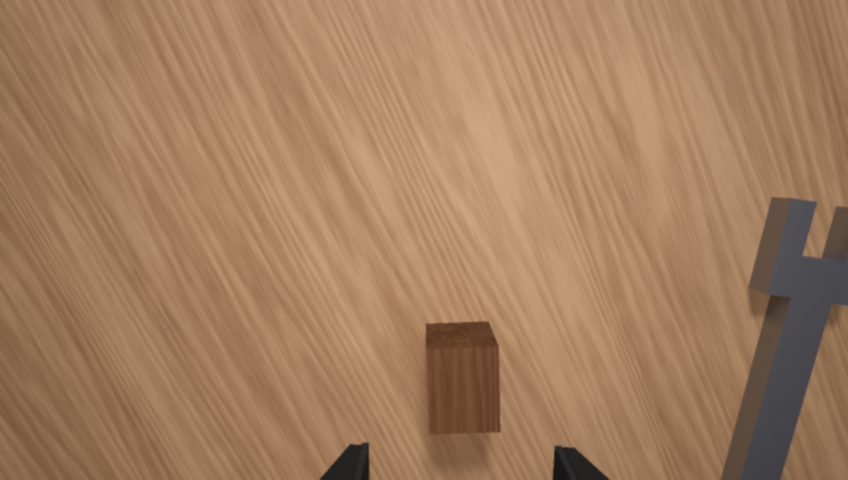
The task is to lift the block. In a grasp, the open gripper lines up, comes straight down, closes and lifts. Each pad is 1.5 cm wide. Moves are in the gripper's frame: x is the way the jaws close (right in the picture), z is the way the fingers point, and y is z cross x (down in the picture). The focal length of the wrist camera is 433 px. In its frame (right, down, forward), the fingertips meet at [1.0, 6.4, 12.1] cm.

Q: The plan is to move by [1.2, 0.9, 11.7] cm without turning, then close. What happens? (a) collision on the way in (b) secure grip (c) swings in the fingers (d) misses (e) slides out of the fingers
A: b

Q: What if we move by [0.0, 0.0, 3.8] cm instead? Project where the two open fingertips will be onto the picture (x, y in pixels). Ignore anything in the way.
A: [383, 398] and [523, 399]

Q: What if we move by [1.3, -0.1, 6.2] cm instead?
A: [420, 366] and [541, 368]
